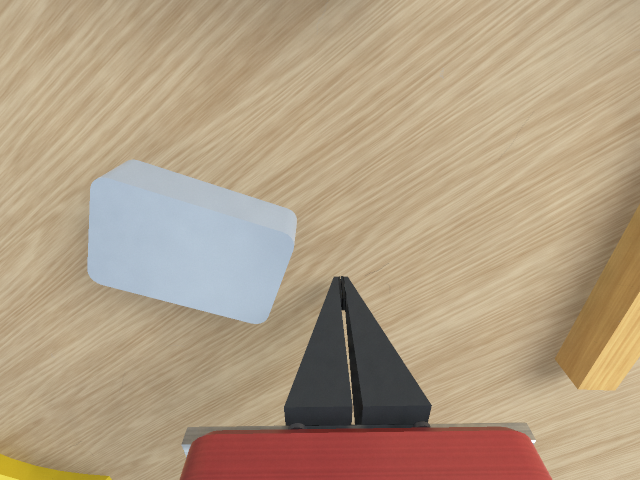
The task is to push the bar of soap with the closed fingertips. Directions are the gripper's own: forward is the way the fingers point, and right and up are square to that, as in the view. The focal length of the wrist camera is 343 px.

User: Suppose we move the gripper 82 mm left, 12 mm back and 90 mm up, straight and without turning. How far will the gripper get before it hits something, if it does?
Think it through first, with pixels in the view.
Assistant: Path of the gripper's tip: (340, 281) to (115, 97)
Height above the table: 8 mm to 20 mm
After 27 mm, a finger hits the bar of soap at (289, 257).
Answer: About 27 mm

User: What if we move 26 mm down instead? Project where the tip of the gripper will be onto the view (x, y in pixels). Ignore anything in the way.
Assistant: (339, 320)

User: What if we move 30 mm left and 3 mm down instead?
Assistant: (282, 287)

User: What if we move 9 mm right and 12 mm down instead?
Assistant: (356, 300)
